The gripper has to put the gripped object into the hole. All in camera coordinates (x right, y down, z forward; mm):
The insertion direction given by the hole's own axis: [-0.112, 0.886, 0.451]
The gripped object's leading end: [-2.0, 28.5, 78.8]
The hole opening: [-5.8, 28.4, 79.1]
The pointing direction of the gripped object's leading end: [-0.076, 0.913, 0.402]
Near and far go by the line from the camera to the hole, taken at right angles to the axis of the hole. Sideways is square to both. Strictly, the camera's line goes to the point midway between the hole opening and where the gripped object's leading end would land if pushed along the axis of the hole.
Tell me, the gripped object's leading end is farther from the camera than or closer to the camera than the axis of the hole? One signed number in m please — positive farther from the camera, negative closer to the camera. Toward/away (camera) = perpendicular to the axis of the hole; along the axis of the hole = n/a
-0.0001

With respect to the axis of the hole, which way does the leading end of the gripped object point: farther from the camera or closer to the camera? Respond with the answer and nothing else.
Closer

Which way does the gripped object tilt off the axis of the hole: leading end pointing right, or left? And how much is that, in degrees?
Right, 2 degrees

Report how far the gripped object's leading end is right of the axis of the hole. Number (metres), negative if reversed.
0.0038
